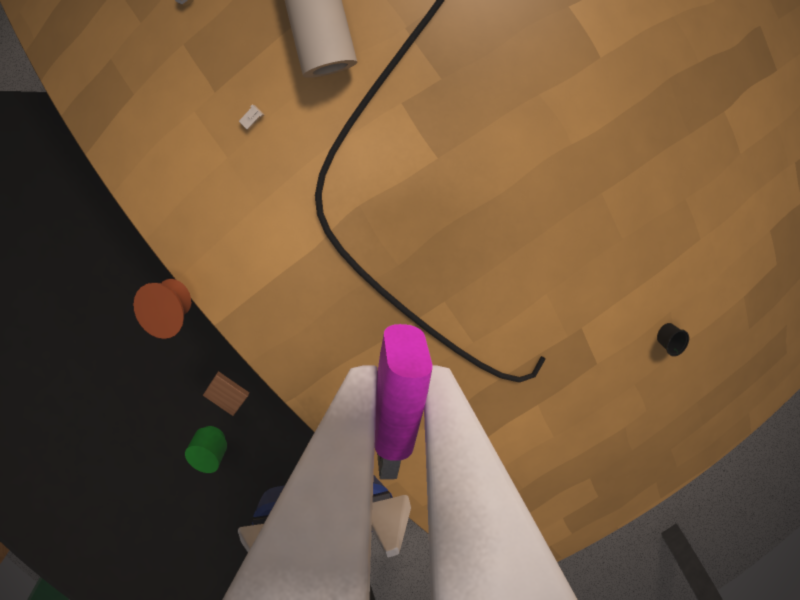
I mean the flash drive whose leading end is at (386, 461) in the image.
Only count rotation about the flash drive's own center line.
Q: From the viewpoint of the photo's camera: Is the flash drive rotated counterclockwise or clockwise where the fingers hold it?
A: Counterclockwise
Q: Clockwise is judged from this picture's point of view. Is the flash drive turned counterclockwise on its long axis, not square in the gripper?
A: Yes
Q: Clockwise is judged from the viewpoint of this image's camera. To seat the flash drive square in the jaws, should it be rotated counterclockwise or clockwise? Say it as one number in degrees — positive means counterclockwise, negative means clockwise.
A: -6.4
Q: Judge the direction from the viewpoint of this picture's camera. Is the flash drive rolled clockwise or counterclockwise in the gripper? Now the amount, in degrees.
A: 6.4° counterclockwise
